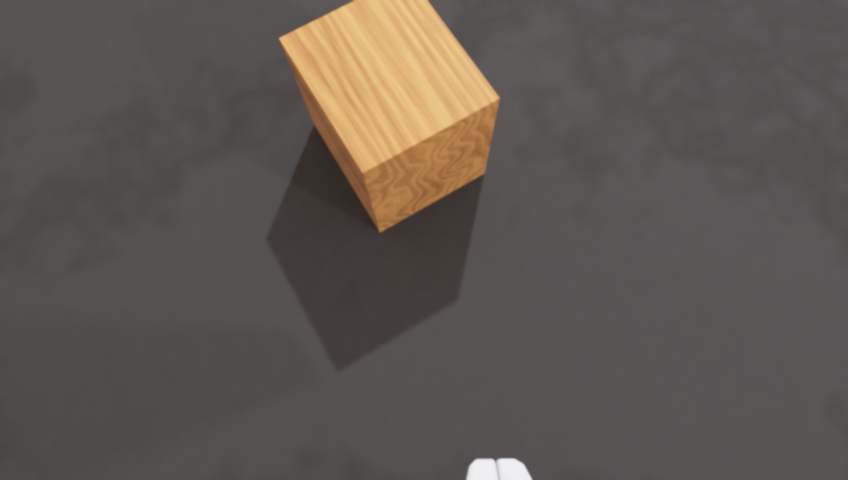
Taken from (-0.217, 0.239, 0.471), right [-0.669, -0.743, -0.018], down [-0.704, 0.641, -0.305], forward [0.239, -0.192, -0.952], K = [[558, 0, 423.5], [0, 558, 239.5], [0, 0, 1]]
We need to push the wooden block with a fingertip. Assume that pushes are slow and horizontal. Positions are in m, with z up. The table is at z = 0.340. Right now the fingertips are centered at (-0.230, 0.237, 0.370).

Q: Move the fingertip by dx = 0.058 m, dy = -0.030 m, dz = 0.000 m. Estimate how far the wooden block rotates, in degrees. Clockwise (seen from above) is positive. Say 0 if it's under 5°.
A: 0

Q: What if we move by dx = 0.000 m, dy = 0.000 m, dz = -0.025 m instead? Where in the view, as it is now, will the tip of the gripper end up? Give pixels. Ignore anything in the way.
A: (482, 463)
